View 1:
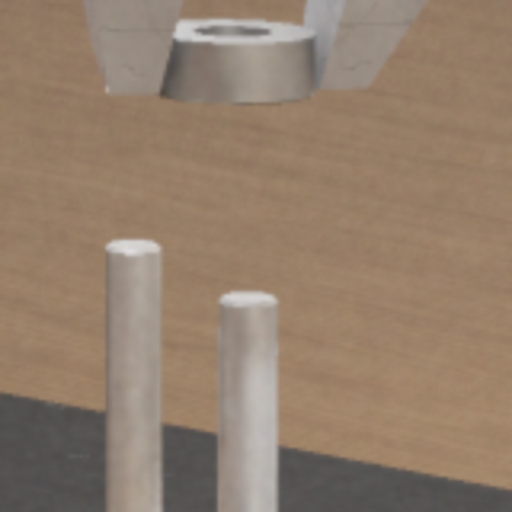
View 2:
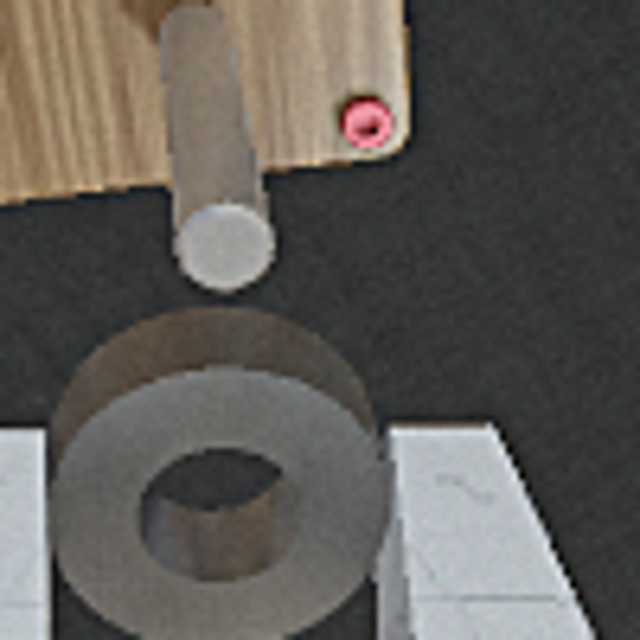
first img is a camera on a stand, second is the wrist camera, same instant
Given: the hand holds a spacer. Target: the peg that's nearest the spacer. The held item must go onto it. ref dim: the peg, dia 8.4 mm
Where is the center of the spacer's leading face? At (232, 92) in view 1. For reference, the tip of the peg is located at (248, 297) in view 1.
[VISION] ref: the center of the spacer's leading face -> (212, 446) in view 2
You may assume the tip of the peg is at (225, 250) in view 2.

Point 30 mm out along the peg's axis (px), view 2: (251, 440)
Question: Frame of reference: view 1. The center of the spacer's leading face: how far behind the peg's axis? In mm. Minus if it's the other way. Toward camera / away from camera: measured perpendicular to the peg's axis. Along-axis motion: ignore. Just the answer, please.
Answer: -1.5
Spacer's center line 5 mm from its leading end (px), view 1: (232, 57)
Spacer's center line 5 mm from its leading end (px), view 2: (216, 486)
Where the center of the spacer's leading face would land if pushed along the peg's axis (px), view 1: (231, 298)
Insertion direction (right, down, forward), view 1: [-0.04, 0.97, 0.23]
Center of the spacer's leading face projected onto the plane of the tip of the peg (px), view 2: (193, 258)
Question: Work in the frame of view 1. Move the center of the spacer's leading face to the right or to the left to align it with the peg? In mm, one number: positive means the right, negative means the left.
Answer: 2.4
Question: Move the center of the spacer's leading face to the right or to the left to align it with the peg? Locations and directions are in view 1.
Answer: Right
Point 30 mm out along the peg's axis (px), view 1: (249, 89)
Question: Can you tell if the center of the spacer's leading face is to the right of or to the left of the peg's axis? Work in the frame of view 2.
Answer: Left
